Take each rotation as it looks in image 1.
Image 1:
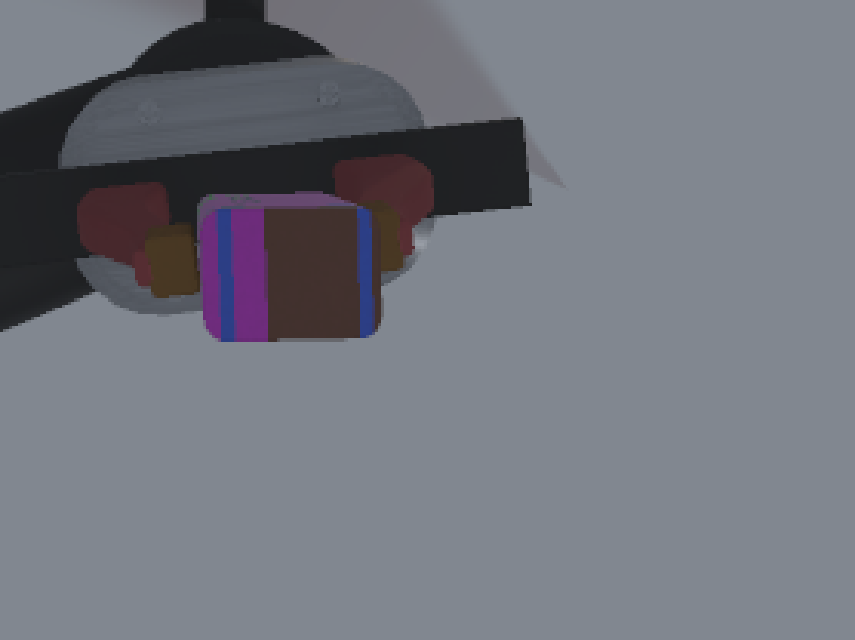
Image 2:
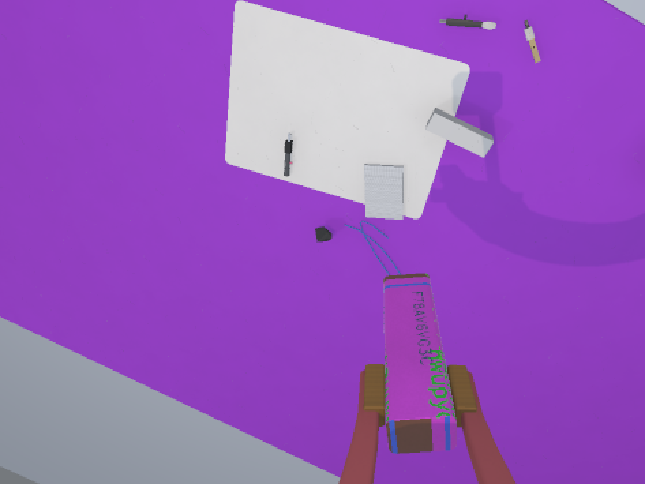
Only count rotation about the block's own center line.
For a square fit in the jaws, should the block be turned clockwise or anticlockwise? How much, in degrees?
Anticlockwise, 6 deg
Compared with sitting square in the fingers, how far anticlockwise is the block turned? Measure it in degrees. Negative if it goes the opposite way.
-6
